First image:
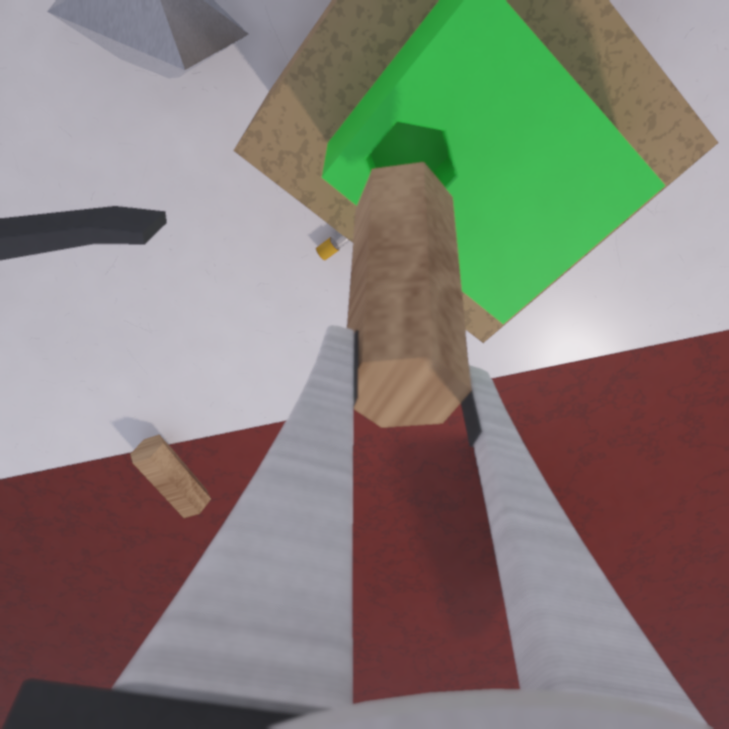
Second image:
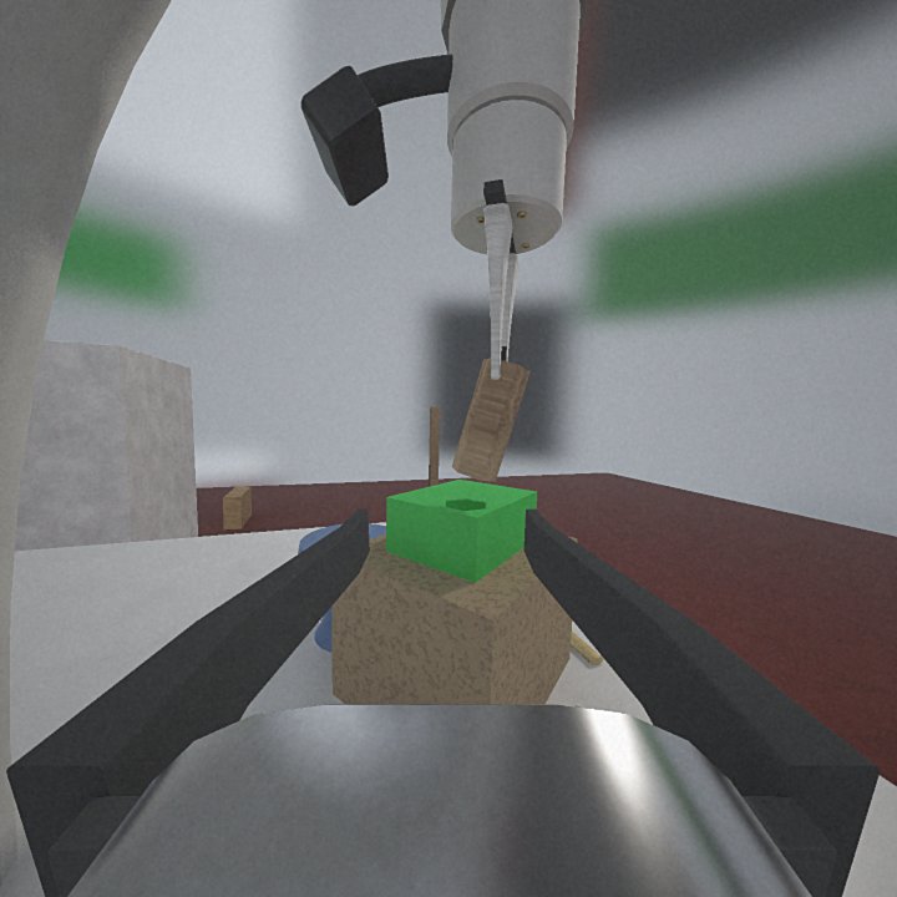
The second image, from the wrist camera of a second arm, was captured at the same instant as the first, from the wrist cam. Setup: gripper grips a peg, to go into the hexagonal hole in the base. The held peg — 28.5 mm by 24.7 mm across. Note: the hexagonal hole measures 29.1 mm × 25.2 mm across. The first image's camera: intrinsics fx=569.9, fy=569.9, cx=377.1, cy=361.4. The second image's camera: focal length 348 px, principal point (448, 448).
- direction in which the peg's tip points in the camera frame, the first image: [0.02, -0.78, 0.62]
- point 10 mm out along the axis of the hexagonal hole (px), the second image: (465, 488)
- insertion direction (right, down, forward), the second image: [-0.03, 0.99, 0.10]
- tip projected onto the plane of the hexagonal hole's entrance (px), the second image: (472, 505)
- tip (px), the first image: (403, 203)
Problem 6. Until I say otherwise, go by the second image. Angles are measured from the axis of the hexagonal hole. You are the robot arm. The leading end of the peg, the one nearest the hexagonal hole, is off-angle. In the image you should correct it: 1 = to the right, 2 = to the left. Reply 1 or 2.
1
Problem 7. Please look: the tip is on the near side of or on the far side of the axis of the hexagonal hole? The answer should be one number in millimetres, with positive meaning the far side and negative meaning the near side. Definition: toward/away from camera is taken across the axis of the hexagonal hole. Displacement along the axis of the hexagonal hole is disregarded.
-3
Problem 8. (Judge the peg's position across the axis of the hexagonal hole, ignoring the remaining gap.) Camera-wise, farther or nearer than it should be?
Nearer
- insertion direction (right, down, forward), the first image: [-0.02, -0.60, 0.80]
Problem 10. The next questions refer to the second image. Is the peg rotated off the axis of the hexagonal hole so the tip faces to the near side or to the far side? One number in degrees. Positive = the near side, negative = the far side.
0
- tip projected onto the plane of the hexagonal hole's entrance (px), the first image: (400, 179)
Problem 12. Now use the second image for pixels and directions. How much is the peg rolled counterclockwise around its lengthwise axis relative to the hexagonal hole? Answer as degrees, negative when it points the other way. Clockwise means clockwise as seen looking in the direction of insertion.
+20
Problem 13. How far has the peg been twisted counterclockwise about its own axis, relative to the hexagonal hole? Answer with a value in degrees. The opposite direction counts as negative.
+20
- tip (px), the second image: (473, 474)
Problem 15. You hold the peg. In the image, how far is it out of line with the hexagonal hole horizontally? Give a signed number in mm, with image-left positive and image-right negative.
-4 mm
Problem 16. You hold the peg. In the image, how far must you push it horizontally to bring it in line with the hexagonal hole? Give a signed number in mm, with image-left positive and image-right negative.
+4 mm
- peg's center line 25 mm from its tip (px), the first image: (404, 261)
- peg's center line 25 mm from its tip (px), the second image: (485, 435)
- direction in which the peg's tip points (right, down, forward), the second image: [-0.28, 0.95, 0.11]
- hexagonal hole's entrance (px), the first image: (411, 167)
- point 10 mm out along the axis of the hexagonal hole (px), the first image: (413, 178)
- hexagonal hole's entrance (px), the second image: (465, 504)
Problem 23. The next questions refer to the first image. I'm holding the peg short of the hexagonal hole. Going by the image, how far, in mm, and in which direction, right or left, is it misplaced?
4 mm, left
